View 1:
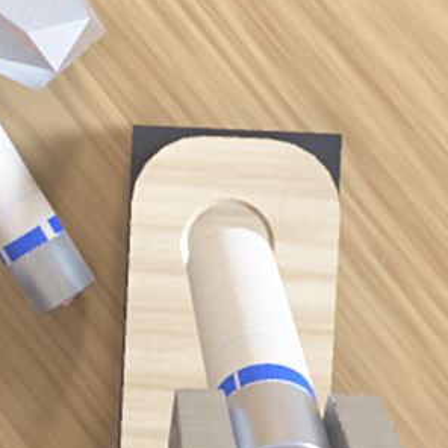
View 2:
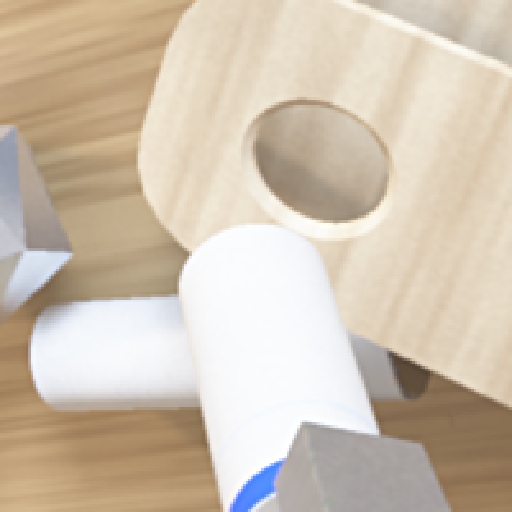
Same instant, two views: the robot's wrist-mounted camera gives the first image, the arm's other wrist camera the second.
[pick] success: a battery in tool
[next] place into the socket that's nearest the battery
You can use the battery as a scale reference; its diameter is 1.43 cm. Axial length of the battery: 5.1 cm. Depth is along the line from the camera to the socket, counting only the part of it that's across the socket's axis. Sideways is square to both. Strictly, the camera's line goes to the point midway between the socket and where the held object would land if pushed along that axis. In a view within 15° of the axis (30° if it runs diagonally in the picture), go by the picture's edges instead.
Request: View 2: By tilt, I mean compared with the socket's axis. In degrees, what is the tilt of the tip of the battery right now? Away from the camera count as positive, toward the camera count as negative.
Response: +14.0°
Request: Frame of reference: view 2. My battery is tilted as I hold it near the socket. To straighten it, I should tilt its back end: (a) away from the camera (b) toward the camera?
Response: a
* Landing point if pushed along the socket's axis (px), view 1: (226, 248)
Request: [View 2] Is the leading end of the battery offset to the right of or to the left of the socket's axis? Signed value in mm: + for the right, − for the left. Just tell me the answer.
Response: 0.8
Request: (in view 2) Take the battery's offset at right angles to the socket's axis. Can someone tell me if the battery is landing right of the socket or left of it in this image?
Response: It's landing right of it.
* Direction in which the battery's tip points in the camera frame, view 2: [0.00, -0.49, 0.87]
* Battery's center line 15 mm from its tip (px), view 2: (276, 378)
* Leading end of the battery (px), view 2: (252, 284)
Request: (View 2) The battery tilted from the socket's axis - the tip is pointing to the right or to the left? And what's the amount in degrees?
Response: Left, 25.0°
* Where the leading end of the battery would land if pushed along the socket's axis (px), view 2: (324, 174)
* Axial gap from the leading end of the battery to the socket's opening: 21.8 mm
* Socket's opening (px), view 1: (227, 244)
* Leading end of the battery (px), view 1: (229, 263)
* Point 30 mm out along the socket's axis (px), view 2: (213, 326)
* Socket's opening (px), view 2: (317, 170)
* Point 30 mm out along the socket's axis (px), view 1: (230, 264)
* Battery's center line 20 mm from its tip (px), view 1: (247, 339)
